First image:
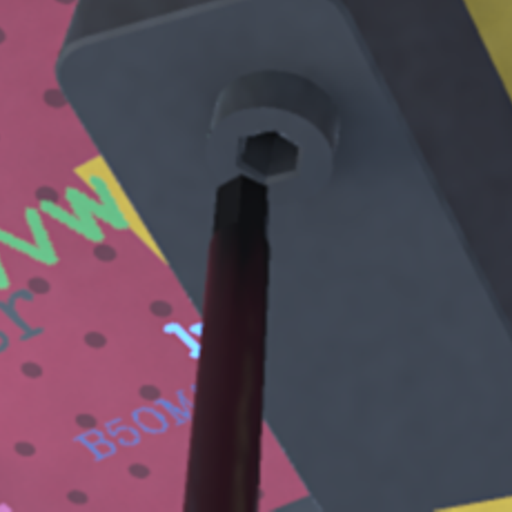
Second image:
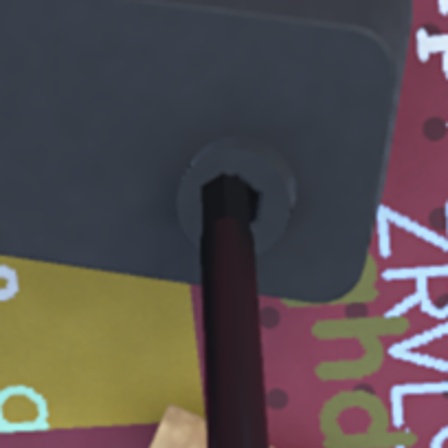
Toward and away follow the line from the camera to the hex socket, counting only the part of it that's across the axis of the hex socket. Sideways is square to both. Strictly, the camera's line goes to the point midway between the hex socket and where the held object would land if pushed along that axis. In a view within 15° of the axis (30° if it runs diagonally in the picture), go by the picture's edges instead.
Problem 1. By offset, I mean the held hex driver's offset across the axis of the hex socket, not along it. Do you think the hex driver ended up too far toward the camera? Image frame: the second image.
Yes
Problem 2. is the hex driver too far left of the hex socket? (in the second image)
yes
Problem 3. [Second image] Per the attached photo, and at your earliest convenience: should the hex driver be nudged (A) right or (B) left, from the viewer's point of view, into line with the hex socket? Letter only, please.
A
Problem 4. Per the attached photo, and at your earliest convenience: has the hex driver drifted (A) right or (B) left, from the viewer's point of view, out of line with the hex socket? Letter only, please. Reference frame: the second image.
B
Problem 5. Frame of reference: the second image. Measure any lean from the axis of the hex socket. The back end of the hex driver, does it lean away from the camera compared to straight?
Yes
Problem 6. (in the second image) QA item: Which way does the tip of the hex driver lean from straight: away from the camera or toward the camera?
The tip leans 8° toward the camera.
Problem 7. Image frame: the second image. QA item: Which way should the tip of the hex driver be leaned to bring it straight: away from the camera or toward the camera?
The tip should be leaned 8° away from the camera.
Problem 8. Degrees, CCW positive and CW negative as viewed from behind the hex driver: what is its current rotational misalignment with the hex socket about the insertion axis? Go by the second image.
9°
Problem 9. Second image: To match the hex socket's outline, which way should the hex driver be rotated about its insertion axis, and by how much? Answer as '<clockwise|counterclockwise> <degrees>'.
clockwise 9
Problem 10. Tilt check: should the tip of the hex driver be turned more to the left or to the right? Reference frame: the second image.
right
